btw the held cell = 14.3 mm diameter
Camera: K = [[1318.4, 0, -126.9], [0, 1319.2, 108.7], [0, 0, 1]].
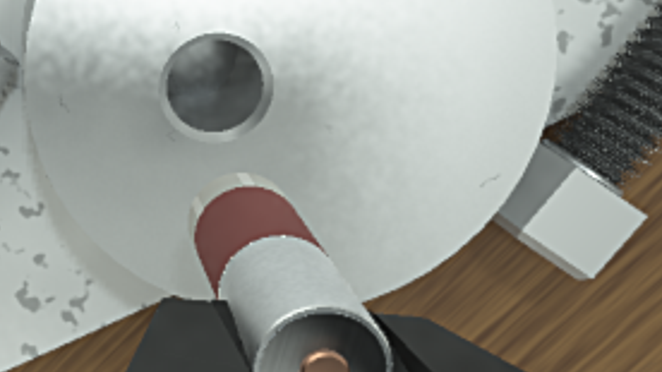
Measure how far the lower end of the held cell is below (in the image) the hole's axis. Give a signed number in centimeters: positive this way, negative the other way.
+1.26

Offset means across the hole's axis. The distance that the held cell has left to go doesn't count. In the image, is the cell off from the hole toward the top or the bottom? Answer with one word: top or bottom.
bottom

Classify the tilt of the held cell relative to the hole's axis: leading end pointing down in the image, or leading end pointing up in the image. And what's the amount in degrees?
0°
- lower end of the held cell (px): [239, 220]
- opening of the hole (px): [216, 88]
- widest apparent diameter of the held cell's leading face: 104 px
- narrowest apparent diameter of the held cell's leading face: 96 px
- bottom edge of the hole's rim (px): [213, 134]
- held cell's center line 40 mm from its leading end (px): [301, 332]
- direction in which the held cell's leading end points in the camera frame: [0.09, -0.23, 0.97]
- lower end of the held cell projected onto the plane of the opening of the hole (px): [207, 163]
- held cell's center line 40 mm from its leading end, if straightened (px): [301, 332]
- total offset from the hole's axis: 1.26 cm
